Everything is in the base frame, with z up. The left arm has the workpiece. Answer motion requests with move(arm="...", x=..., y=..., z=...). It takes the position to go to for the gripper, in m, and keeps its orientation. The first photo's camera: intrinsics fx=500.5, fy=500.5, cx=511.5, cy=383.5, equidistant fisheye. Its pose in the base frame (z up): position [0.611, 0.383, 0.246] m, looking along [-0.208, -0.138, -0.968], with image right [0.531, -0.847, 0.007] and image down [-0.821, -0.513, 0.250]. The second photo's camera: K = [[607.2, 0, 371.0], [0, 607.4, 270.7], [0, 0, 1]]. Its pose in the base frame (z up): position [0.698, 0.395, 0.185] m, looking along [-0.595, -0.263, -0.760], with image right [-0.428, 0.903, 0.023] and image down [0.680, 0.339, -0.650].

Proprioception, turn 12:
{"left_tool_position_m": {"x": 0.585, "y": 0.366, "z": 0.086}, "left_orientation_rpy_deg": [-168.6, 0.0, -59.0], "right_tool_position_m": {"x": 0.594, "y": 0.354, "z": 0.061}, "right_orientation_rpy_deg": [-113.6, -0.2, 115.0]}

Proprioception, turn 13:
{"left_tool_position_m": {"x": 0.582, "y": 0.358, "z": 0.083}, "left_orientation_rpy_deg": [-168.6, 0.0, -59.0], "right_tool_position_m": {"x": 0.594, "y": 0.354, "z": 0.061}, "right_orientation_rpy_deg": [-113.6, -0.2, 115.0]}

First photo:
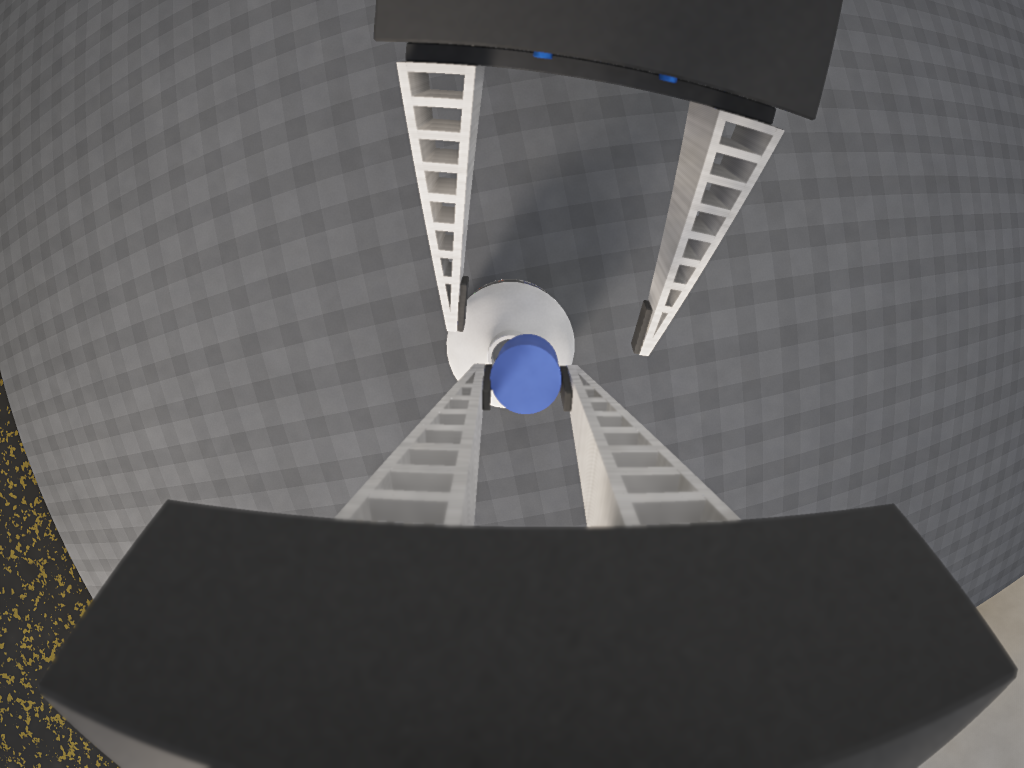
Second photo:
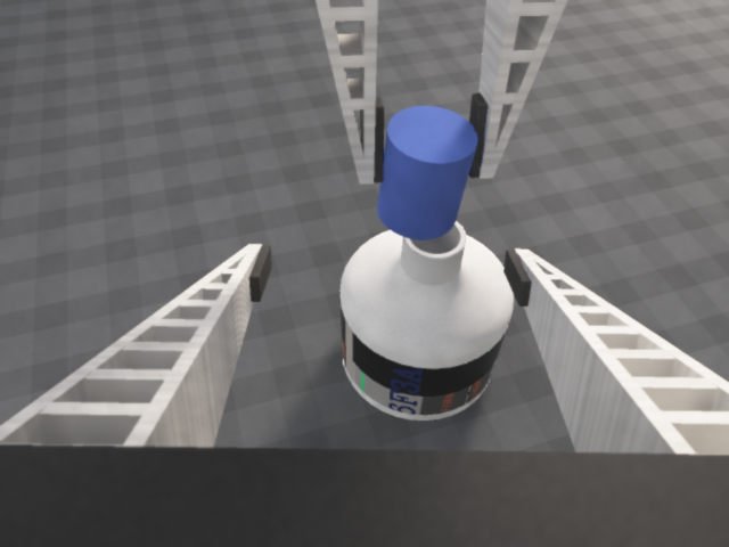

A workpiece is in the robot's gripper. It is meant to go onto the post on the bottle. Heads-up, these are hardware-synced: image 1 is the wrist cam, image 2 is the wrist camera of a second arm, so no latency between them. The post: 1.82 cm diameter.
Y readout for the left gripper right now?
0.358
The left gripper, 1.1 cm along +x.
move(arm="left", x=0.593, y=0.358, z=0.083)
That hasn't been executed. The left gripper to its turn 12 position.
move(arm="left", x=0.585, y=0.366, z=0.086)
